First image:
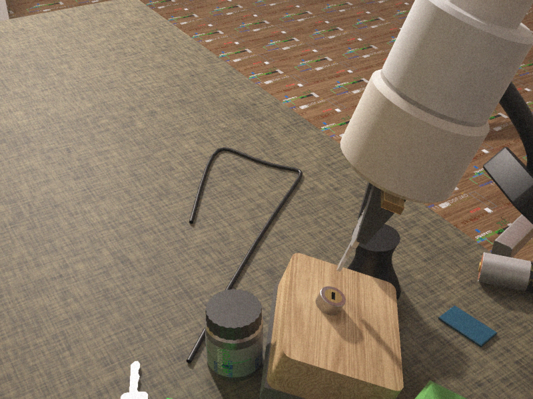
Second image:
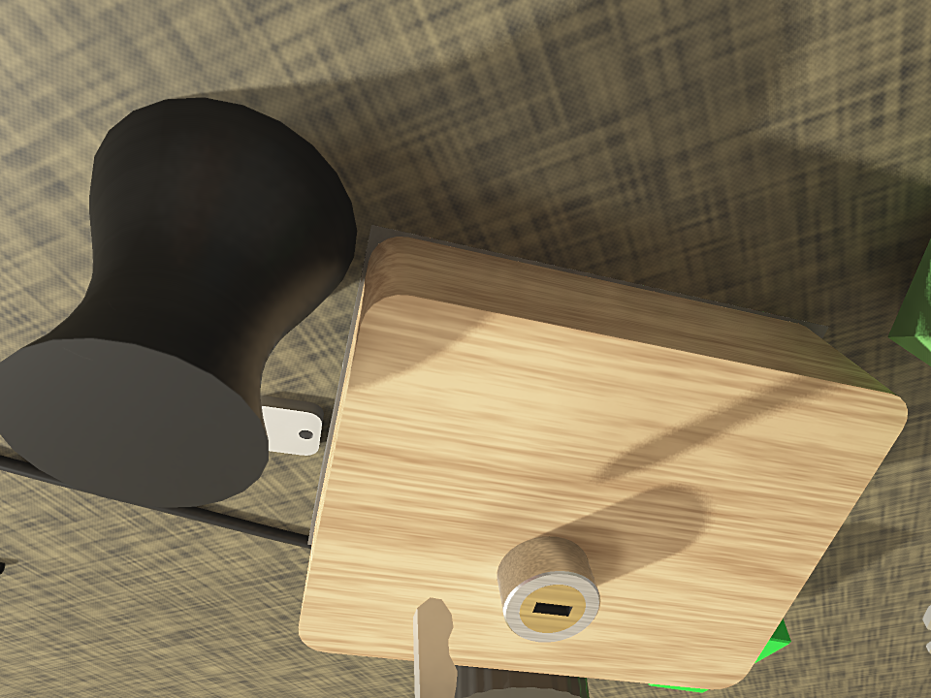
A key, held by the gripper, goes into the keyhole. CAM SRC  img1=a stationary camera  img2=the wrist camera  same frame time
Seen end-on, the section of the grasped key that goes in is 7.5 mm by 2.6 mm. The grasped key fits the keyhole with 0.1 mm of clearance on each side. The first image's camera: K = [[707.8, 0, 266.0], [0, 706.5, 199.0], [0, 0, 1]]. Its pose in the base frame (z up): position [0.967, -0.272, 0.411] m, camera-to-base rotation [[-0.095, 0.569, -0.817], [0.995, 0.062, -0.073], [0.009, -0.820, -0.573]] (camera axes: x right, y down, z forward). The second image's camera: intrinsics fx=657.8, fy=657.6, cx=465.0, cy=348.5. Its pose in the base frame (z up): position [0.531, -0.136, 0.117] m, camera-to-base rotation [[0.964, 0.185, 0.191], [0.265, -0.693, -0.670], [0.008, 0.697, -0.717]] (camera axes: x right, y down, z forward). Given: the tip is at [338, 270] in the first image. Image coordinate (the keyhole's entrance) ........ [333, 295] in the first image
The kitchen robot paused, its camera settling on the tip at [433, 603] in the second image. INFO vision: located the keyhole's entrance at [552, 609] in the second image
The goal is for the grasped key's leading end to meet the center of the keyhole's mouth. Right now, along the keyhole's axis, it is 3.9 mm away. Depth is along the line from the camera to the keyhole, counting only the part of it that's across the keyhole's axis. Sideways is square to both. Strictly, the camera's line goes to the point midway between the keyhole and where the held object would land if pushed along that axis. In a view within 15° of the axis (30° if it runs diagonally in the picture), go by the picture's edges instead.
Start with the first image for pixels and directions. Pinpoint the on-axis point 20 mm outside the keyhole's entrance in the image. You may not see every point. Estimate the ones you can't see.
[343, 276]

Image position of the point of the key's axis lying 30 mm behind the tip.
[353, 241]

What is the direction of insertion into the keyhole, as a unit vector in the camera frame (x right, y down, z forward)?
[-0.32, 0.76, 0.57]

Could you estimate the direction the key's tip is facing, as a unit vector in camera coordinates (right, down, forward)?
[-0.32, 0.76, 0.57]

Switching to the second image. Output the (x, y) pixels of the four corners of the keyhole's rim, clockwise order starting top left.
[536, 602], [573, 606], [568, 616], [532, 612]

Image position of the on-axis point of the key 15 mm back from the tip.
[438, 674]

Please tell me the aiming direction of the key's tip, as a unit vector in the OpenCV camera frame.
[-0.09, -0.45, 0.89]

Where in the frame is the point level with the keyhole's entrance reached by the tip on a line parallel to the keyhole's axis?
[432, 587]

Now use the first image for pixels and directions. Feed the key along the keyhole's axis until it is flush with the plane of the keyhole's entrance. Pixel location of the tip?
[336, 274]

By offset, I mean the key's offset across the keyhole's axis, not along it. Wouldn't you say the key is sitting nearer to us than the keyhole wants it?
No

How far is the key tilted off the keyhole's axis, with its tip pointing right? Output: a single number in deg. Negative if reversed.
0.0

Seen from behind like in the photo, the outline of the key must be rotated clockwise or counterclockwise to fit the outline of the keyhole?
counterclockwise
